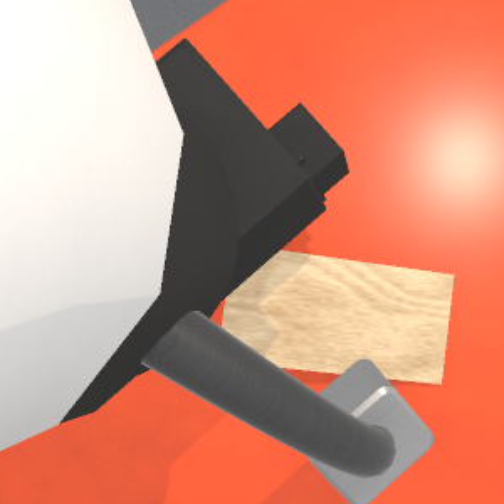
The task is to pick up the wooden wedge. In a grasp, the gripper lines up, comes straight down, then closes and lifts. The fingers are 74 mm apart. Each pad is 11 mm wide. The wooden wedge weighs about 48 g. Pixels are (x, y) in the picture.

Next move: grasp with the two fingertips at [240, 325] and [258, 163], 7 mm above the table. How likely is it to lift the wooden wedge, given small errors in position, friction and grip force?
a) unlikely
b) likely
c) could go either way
a
